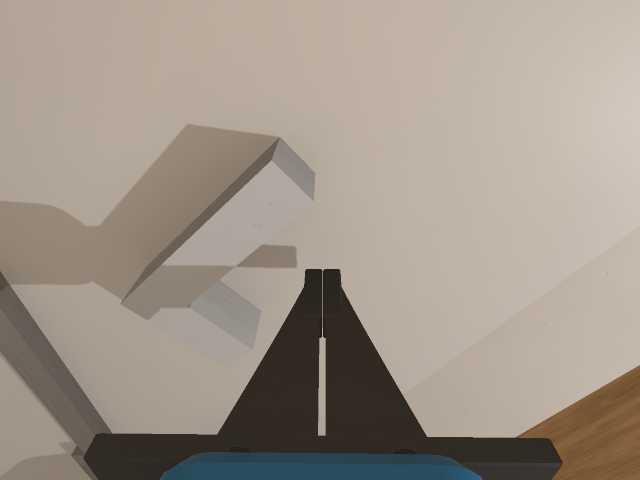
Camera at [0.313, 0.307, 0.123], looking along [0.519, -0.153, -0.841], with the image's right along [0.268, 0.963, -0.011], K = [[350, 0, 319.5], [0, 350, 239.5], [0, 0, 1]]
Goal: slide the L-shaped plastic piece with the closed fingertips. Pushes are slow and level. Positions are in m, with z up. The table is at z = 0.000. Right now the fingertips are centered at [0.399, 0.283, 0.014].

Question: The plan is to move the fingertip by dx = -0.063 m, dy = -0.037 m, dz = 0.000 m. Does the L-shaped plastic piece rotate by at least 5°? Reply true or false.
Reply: true
